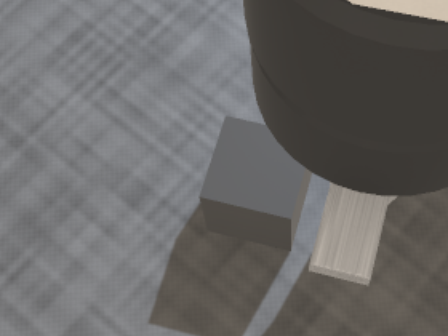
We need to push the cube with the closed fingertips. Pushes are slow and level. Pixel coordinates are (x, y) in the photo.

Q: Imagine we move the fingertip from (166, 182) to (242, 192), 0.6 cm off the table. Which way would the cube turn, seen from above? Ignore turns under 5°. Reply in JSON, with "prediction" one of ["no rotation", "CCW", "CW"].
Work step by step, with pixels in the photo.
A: In the photo, it goes mostly right.
The center of mass is at (259, 185). Projected to the push's height, it's at (259, 195).
The push's line passes through the center of mass.
Pushing right, through the center of mass, slides it with almost no turn.
Answer: {"prediction": "no rotation"}
